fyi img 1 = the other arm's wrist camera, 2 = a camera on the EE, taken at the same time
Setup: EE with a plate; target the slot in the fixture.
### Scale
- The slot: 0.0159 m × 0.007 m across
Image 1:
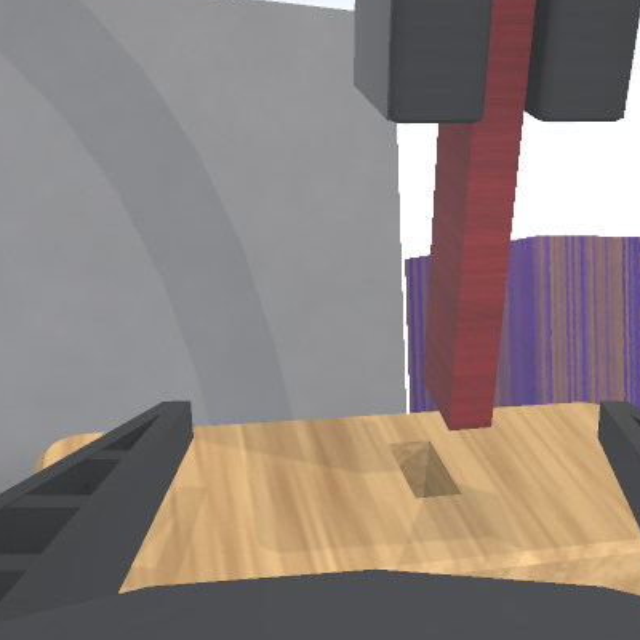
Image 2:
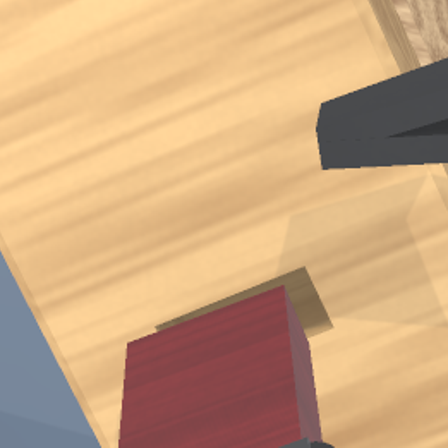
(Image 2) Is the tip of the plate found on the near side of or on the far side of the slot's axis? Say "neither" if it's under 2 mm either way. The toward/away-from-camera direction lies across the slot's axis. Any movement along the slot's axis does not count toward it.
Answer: near side
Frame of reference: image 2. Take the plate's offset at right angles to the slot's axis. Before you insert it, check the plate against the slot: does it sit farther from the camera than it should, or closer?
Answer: Closer
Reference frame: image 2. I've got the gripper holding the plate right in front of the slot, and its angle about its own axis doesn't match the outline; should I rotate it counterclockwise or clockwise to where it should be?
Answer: Rotate it 3° counterclockwise.
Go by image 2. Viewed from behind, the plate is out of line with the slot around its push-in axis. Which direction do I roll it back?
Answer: Counterclockwise
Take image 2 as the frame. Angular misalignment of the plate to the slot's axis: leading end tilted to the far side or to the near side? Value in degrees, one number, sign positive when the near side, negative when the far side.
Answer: 1
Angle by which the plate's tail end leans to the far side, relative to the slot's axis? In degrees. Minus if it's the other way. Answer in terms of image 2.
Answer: 1
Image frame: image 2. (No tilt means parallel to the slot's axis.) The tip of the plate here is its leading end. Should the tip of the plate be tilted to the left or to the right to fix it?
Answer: The tip should be tilted to the right.
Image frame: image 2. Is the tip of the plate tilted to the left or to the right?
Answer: The tip is tilted to the left.
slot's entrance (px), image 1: x=422, y=467
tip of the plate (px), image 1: x=455, y=403
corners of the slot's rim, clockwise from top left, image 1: x=387, y=443, x=429, y=440, x=461, y=494, x=415, y=498
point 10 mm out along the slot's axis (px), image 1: x=428, y=409
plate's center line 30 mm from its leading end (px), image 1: x=471, y=207
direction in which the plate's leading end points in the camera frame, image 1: [-0.04, 0.88, 0.48]
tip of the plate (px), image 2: x=218, y=342
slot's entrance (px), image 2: x=244, y=327
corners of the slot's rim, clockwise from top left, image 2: x=154, y=326, x=304, y=265, x=334, y=328, x=185, y=387
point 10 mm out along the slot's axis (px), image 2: x=241, y=377
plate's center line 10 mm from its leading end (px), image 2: x=219, y=400
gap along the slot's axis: 11 mm
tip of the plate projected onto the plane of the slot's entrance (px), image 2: x=222, y=291
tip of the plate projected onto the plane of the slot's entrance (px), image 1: x=448, y=464
